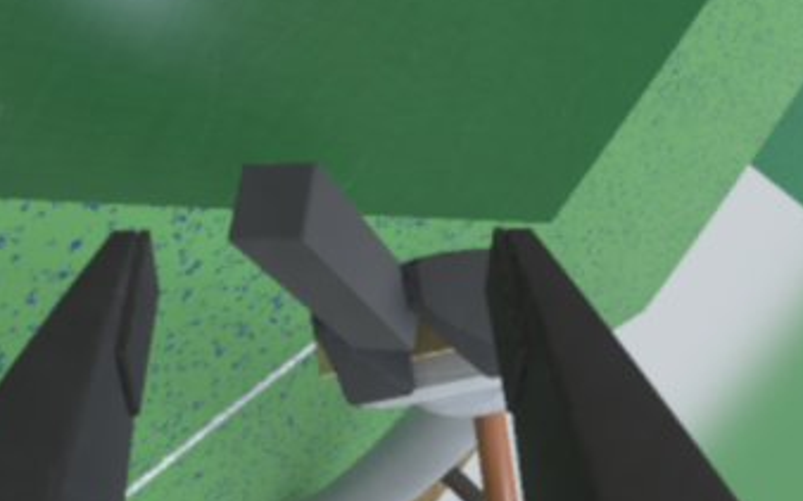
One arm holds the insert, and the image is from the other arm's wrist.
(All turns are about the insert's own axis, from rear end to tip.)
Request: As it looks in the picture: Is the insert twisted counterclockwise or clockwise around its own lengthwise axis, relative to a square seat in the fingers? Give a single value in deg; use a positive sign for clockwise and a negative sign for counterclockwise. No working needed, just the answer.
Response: 16
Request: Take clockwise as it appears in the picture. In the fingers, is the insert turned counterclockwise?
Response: No
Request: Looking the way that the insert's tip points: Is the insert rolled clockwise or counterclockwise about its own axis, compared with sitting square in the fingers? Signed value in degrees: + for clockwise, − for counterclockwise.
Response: -16
